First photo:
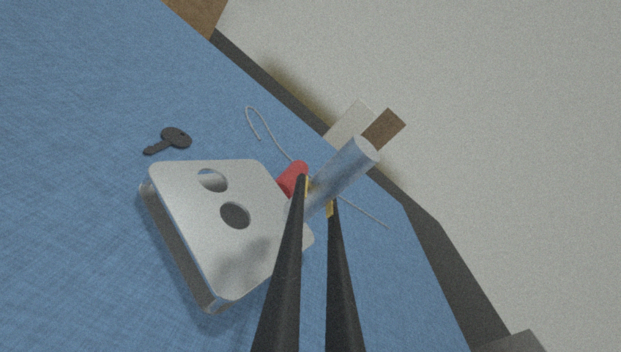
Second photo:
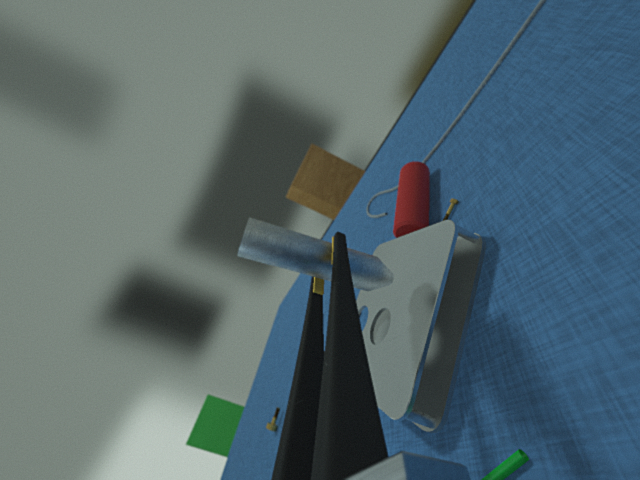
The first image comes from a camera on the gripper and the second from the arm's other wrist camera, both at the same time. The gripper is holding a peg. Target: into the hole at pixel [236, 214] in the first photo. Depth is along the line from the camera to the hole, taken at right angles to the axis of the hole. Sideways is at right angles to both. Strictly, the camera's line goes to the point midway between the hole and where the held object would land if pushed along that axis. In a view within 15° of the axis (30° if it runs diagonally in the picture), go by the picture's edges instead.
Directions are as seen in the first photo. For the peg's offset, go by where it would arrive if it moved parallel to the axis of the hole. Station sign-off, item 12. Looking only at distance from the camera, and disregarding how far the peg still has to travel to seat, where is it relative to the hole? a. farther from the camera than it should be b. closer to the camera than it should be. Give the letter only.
a
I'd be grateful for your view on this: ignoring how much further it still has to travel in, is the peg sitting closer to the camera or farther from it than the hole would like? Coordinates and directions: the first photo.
farther
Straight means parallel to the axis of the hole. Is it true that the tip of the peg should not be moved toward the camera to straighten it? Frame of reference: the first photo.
No
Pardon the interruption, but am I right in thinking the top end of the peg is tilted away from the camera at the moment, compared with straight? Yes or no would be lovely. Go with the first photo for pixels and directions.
No
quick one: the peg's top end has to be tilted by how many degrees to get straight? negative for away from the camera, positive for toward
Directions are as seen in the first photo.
-9.0°
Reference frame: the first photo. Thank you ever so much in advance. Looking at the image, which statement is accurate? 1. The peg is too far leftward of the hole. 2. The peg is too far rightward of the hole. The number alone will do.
2
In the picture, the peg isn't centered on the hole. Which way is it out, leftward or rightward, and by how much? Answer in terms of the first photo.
Rightward, 30 mm
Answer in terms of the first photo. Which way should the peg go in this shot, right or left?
It should go left.
